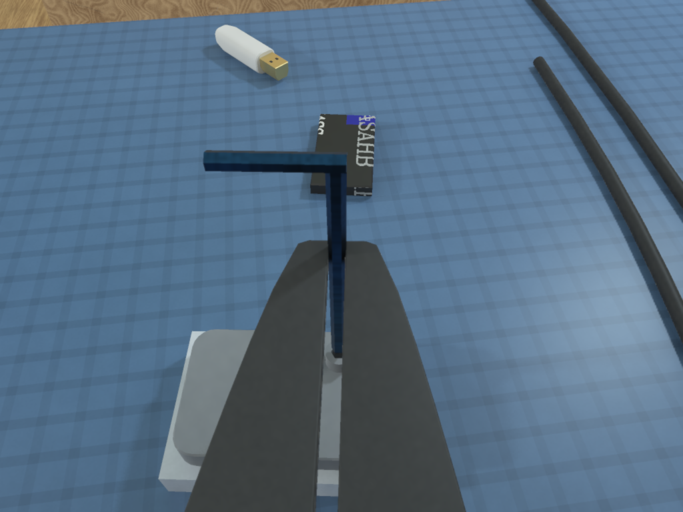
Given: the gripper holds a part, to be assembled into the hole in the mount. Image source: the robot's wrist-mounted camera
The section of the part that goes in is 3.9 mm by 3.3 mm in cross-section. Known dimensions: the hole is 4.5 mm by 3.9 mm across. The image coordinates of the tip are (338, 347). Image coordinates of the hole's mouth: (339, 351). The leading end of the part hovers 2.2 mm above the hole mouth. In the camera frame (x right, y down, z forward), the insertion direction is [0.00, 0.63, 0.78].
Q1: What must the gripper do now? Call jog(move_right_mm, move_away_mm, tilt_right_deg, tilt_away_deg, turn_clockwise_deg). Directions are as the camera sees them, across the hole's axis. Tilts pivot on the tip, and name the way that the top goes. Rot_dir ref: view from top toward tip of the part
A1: jog(0.1, 0.0, 0, 0, 0)
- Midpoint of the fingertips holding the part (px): (337, 245)
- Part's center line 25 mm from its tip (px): (337, 294)
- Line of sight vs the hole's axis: 29 degrees
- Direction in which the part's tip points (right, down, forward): [0.00, 0.63, 0.78]
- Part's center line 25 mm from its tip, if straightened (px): (338, 294)
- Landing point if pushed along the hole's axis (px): (338, 351)
